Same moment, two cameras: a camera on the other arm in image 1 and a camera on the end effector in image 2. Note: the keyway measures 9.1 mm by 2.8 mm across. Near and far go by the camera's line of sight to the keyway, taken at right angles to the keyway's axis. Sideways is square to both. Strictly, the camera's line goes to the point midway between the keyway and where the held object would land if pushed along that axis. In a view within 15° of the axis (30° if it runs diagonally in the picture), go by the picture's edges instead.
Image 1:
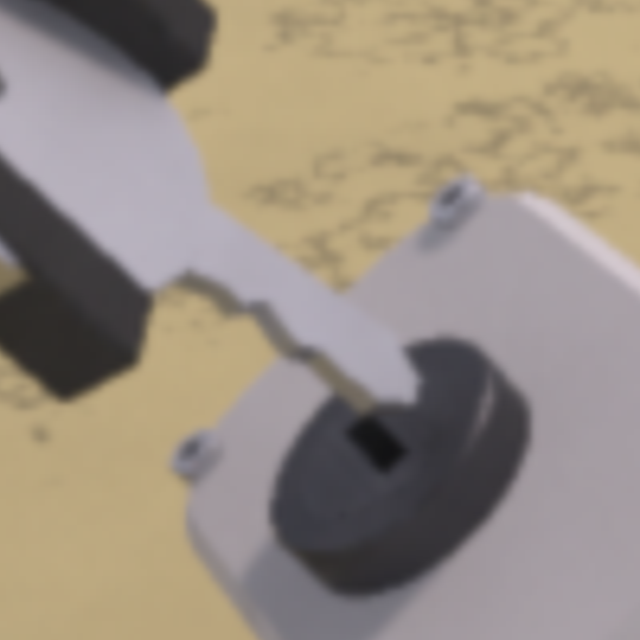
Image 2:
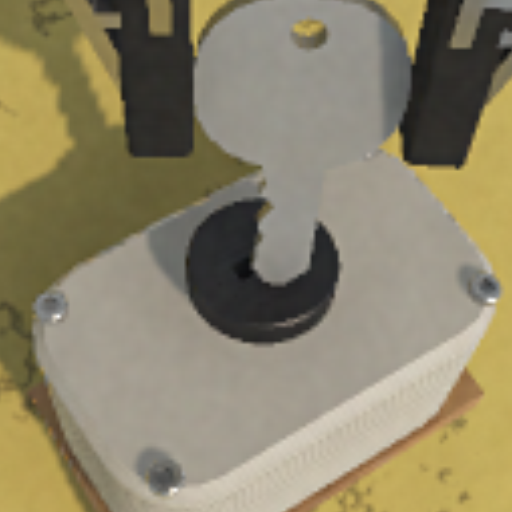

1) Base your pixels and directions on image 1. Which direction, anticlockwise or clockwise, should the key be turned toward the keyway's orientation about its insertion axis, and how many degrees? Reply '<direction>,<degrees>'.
anticlockwise,34.2

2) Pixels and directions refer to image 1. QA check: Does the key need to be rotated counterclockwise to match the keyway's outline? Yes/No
Yes

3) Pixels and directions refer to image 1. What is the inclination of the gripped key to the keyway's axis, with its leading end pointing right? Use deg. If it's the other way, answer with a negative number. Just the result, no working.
10.4

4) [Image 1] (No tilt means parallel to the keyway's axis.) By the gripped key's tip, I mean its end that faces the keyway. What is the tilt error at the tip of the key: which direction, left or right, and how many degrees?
Right, 10.4°

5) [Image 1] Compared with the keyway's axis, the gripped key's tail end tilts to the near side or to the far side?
far side

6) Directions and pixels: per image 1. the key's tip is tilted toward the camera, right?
yes

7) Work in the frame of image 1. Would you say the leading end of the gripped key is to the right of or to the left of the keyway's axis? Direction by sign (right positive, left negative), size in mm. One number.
4.0
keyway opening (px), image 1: [376, 442]
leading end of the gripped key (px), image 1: [407, 398]
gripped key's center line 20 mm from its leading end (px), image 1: [196, 249]
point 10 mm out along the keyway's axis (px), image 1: [294, 359]
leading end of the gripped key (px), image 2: [274, 278]
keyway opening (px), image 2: [263, 259]
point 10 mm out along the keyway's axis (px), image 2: [268, 219]
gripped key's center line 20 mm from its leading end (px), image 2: [290, 165]
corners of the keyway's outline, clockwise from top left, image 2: [230, 266], [284, 237], [296, 251], [241, 281]
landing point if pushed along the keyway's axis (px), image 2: [274, 283]
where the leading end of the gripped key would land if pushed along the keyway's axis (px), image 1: [419, 410]

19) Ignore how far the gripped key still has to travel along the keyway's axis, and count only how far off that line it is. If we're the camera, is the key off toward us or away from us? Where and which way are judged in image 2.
toward us

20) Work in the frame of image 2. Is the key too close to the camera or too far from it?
Too close
